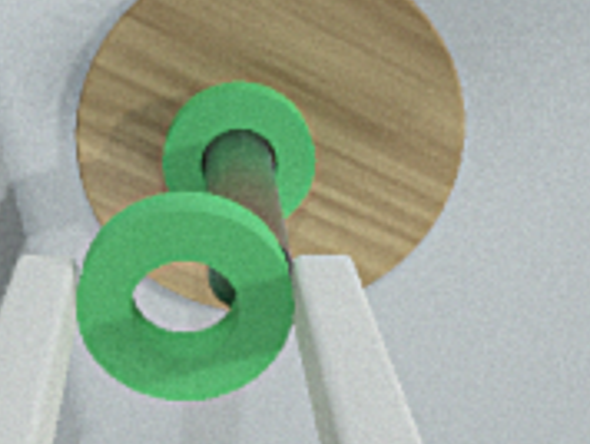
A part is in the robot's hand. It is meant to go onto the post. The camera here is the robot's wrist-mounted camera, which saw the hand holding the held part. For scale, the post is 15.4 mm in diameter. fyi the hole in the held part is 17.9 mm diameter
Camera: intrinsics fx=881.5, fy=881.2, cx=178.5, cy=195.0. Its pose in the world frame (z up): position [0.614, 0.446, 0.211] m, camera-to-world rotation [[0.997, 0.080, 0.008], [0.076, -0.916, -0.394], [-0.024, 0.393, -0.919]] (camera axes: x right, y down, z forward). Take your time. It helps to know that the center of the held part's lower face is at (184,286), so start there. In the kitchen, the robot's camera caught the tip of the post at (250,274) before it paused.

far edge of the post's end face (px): (251,312)
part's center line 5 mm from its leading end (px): (184,301)
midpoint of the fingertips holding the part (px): (184,281)
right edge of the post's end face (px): (294,273)
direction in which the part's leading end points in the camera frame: [0.00, -0.39, 0.92]
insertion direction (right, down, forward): [0.02, -0.39, 0.92]
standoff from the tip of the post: 6 mm
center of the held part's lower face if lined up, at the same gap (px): (252,290)
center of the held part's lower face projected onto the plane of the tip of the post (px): (185,270)
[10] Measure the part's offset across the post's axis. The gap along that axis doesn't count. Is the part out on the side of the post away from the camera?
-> No
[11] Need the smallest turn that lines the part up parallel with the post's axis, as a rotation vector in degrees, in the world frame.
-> [0, -1, 0]
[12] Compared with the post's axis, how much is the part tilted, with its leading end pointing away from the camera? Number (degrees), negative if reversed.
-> 0
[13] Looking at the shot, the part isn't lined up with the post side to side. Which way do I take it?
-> Right
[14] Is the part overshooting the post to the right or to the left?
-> left
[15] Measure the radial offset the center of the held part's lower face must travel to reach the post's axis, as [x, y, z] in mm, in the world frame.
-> [11.6, 0.2, 0.0]
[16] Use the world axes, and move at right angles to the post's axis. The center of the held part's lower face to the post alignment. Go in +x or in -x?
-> +x
